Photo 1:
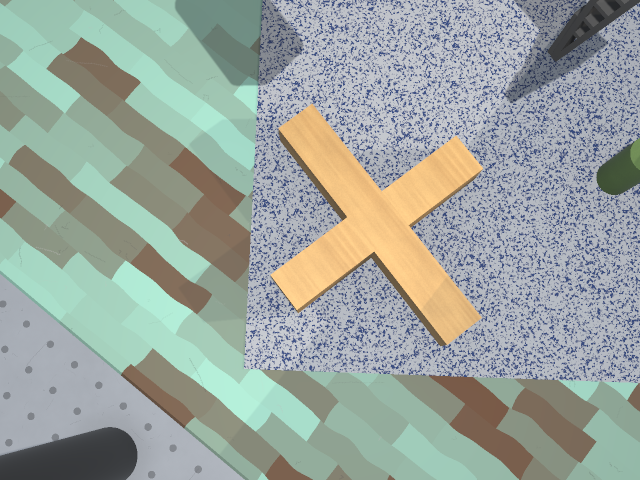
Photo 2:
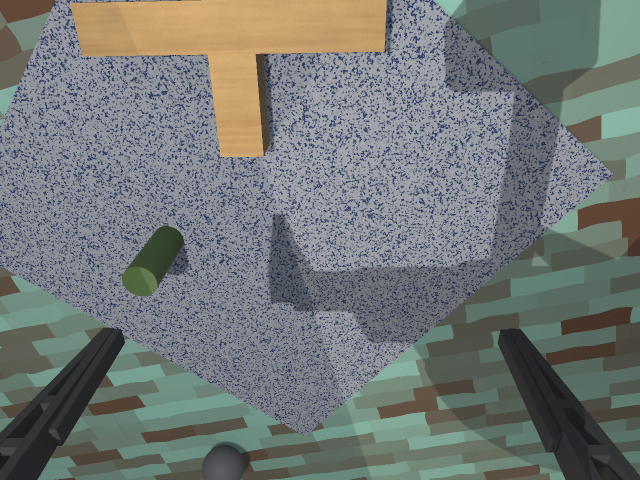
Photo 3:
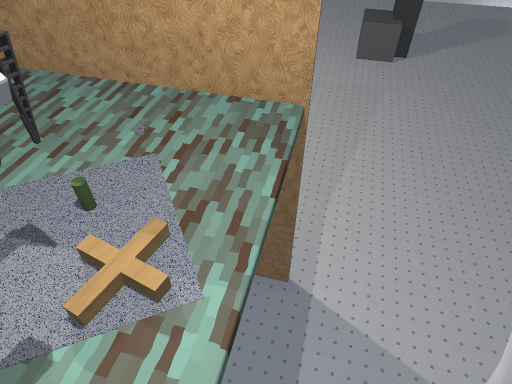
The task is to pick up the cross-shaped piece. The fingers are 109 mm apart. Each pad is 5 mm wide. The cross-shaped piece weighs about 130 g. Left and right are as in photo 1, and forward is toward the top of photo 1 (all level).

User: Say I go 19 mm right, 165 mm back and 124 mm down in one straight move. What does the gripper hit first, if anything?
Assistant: Nothing
